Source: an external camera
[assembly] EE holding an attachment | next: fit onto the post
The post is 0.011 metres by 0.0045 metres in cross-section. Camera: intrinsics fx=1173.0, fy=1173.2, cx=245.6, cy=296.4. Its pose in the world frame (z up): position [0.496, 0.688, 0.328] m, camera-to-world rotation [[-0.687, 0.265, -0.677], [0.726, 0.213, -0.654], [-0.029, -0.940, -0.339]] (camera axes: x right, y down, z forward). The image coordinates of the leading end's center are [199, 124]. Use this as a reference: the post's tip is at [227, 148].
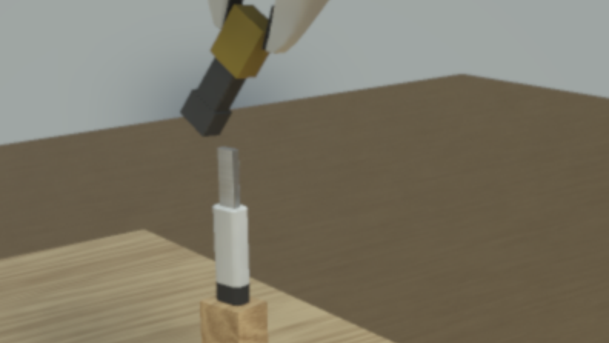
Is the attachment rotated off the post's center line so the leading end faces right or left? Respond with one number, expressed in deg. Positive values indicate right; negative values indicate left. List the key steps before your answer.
Leading end at [199, 124]
50 mm back along its center line: [245, 41]
If it were straight, that would be at [195, 22]
The difference has a component of 49.0 px right
At about 2.08 px/mm, that's 49.0 / 2.08 = 23.6 mm
Its top leans asin(23.6 / 50) = 28° that way, so its leading end points left
So: -28

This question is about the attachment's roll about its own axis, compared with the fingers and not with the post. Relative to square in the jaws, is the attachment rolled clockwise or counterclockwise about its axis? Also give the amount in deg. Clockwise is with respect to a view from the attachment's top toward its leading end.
counterclockwise, 1 deg

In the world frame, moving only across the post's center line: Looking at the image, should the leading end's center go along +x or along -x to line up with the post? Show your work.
Move right ≈ 13.8 mm, along [-0.71, 0.70, 0.00]
Move to the far side ≈ -0.6 mm, along [-0.70, -0.71, 0.00]
x: 13.8 × -0.71 + -0.6 × -0.7 = -9.4 mm
So: -x

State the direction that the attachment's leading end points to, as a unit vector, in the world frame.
[0.13, -0.54, -0.83]

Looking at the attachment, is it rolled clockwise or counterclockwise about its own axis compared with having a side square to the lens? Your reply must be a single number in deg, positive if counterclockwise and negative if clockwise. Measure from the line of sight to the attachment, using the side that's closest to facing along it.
-34

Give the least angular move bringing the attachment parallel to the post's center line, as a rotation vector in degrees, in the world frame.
[33, 8, 0]

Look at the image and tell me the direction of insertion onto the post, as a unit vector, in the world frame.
[0.00, 0.00, -1.00]

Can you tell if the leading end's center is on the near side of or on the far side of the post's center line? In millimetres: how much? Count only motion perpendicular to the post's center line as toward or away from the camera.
Unclear from this view: somewhere between 12.0 mm to the near side and 3.0 mm to the far side. I'd look again from closer, or from another side.

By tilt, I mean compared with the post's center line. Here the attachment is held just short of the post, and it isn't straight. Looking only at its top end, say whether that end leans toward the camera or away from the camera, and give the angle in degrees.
Toward the camera, 19°

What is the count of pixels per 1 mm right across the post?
2.0

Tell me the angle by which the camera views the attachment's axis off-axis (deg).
63 deg

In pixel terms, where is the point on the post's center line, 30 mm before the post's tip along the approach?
[225, 89]

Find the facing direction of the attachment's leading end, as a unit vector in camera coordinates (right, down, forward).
[-0.46, 0.71, 0.54]

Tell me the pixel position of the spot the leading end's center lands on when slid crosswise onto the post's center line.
[227, 123]

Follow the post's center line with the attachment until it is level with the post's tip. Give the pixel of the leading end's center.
[200, 149]
